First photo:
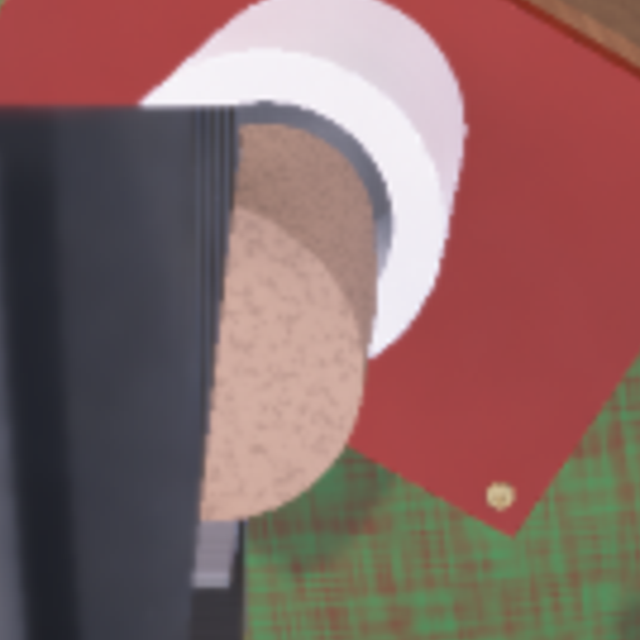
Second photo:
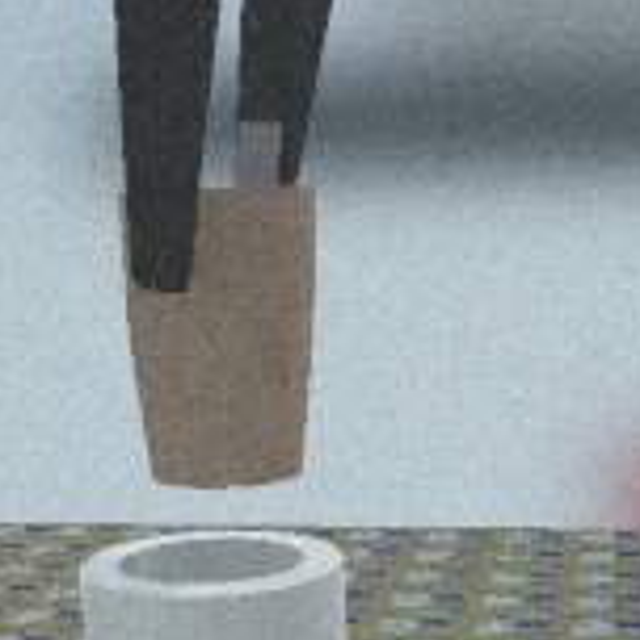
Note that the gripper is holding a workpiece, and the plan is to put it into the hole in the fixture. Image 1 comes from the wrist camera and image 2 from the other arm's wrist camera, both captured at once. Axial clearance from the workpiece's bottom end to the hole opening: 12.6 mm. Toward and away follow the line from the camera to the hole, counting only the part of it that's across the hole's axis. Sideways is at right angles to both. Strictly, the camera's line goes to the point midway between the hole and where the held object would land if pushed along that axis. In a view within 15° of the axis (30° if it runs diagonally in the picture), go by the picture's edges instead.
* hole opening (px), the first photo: (269, 222)
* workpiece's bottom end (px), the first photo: (268, 226)
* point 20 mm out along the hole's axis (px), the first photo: (240, 274)
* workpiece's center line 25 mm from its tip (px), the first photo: (227, 299)
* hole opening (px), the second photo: (211, 559)
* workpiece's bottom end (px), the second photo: (227, 473)
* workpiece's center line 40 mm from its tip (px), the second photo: (217, 206)
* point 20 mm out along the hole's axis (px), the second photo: (205, 428)
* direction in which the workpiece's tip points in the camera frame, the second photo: [0.01, 0.98, 0.20]
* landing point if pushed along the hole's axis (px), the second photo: (231, 555)
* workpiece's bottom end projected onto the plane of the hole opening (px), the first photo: (286, 196)

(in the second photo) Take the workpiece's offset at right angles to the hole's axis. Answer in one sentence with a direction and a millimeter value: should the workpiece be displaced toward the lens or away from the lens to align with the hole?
It should be displaced 2.1 mm toward the lens.

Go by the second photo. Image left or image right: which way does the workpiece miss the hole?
Image right

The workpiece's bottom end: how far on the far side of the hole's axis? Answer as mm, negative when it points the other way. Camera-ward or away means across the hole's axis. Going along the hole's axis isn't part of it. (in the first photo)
-3.6

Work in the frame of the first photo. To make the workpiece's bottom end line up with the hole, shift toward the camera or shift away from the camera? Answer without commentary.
away

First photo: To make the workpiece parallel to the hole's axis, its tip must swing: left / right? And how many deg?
0 degrees
